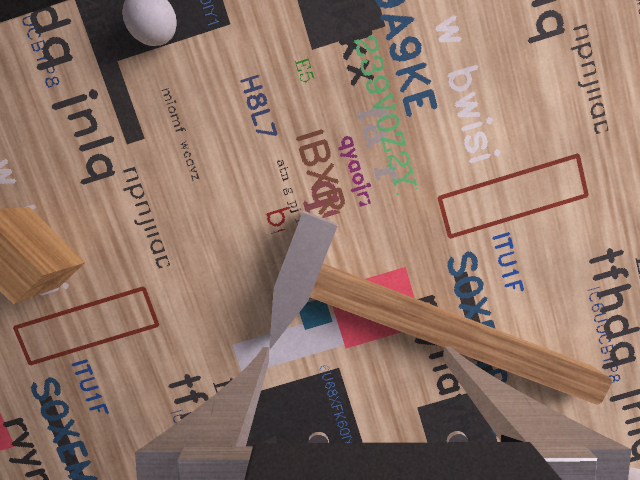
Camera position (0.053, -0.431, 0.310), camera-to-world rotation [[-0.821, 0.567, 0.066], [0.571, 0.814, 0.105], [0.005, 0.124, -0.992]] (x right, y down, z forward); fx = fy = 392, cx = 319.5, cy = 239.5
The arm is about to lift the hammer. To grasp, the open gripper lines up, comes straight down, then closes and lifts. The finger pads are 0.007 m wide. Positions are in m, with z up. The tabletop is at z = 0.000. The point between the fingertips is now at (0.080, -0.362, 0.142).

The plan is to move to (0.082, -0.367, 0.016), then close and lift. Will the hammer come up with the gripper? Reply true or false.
false

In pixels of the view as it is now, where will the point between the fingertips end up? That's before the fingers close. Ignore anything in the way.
(333, 281)
